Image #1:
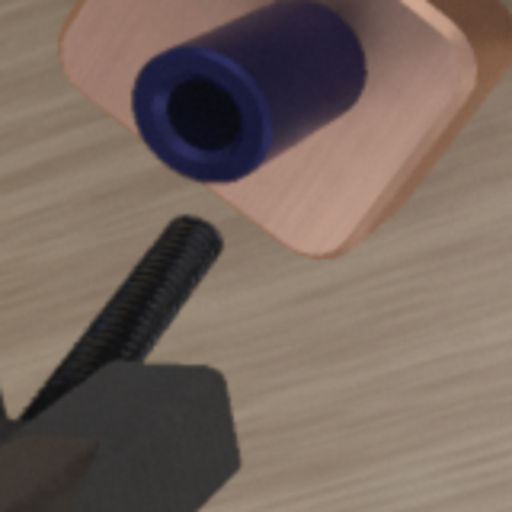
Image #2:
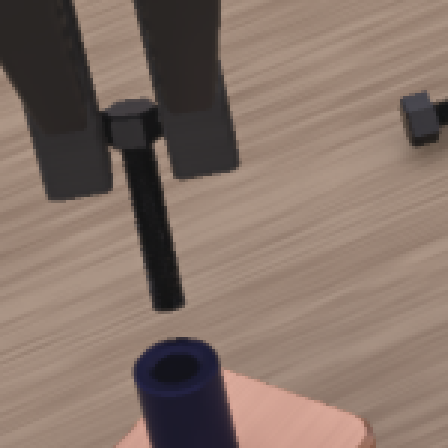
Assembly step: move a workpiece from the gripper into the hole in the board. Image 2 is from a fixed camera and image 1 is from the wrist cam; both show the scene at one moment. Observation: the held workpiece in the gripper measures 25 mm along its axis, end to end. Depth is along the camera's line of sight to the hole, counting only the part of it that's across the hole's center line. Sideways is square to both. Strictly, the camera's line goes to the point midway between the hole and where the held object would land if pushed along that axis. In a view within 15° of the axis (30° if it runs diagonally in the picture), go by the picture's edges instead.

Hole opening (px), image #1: (198, 118)
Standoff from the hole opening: 0.0022 m
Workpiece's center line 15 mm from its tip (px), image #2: (145, 186)
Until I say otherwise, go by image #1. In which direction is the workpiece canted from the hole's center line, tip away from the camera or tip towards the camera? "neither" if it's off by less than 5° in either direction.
Towards
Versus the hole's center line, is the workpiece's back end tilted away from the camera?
Yes
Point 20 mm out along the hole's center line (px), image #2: (143, 232)
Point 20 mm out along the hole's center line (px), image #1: (11, 219)
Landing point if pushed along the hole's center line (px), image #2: (172, 319)
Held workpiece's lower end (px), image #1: (197, 235)
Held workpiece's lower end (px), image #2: (169, 306)
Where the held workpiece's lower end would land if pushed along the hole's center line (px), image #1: (213, 224)
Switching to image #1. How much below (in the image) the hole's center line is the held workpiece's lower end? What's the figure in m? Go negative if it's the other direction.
0.0066
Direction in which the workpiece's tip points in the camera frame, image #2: [0.10, 0.89, 0.44]
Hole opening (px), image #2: (175, 364)
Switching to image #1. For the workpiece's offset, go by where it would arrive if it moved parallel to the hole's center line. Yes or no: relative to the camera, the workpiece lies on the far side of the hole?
Yes
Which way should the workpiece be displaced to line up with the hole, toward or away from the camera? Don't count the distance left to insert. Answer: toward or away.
toward
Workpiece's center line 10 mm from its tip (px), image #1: (125, 332)
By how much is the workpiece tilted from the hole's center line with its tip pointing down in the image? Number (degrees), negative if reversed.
-14.8
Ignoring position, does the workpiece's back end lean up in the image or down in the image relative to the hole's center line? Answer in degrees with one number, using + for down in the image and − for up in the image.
14.8
